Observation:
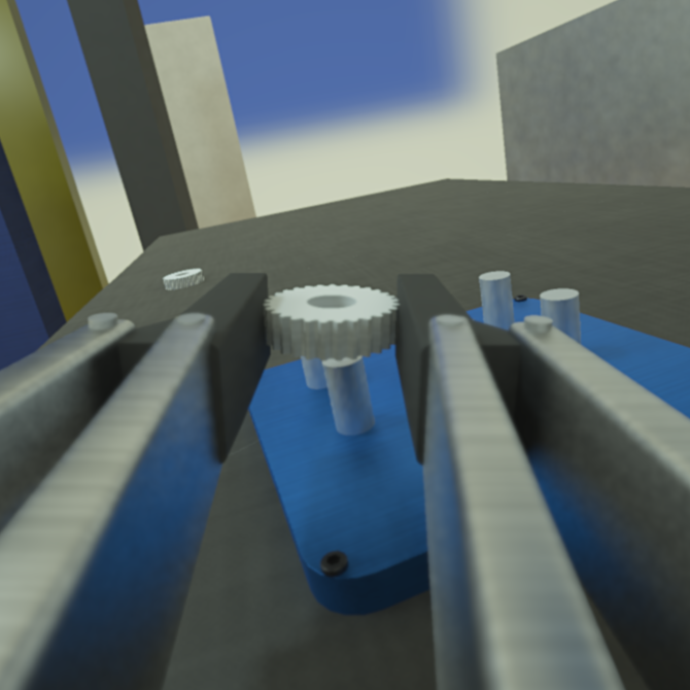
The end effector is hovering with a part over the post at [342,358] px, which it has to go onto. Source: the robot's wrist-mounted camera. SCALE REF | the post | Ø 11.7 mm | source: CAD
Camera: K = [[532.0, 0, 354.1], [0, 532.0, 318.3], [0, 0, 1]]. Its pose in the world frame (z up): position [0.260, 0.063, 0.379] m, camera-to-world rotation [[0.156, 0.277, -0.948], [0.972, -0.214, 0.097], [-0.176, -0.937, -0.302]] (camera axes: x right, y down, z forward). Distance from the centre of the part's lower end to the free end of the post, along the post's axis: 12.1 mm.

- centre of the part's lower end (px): [332, 336]
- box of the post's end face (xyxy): [322, 350, 362, 366]
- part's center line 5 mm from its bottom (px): [331, 317]
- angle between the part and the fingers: 90°
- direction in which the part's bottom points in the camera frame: [-0.01, 0.95, 0.31]
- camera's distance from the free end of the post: 15.4 cm
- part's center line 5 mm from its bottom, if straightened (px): [328, 317]
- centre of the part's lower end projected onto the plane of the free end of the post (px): [340, 378]
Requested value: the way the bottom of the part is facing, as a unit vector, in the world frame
[-0.03, -0.18, -0.98]
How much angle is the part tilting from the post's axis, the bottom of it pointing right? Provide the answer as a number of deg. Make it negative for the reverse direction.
-10
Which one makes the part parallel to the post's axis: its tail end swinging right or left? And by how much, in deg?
left, 10°
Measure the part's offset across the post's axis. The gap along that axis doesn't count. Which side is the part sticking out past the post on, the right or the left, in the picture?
left
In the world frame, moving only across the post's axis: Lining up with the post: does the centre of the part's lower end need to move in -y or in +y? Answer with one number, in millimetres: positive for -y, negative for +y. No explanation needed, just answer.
-2
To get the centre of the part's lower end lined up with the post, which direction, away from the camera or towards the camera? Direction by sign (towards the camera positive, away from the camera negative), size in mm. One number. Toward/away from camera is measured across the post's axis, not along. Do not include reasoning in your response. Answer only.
-14
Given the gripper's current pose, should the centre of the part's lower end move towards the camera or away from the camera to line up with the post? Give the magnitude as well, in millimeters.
away, 14 mm
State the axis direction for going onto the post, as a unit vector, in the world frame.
[0.00, 0.00, -1.00]
